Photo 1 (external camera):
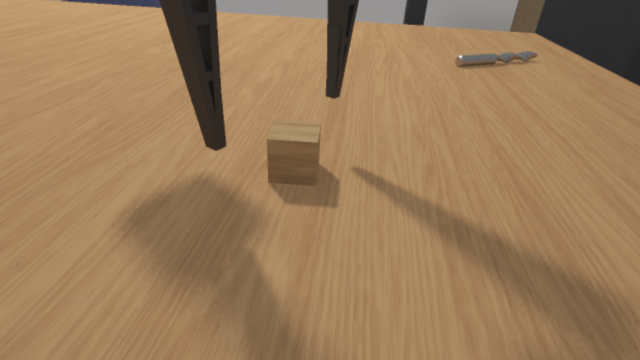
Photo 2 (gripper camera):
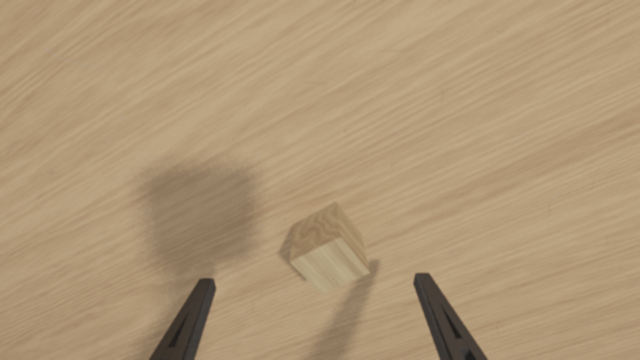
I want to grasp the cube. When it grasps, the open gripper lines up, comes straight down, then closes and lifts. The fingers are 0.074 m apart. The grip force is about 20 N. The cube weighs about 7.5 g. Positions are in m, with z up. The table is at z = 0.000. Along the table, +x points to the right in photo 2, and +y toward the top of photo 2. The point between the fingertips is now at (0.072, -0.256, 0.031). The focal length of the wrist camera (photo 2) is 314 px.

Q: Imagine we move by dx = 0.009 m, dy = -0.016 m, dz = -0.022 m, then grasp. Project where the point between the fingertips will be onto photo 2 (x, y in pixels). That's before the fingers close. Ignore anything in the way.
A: (334, 267)

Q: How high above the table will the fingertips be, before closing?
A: 0.009 m

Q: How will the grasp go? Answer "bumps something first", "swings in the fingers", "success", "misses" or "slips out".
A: slips out
